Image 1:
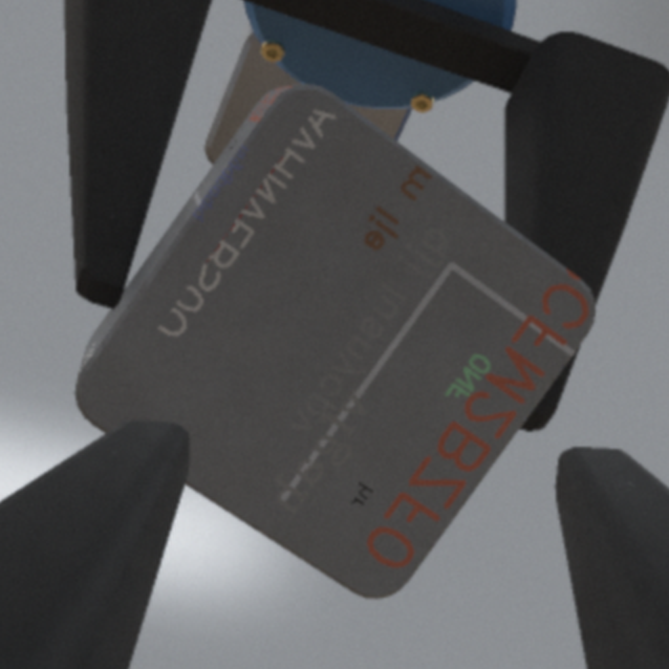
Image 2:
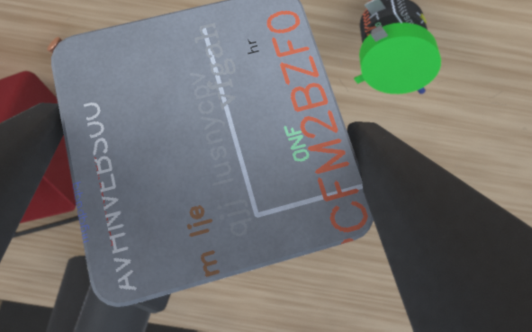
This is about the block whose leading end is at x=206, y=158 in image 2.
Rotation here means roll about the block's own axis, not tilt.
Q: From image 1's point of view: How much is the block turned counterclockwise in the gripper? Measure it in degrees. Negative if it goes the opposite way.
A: -18
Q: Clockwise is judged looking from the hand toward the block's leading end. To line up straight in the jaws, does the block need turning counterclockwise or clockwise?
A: clockwise
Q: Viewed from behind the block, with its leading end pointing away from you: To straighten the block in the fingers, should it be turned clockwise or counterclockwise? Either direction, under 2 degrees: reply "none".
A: clockwise
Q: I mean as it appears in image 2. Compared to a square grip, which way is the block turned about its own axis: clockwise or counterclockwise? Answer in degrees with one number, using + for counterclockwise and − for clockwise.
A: +18
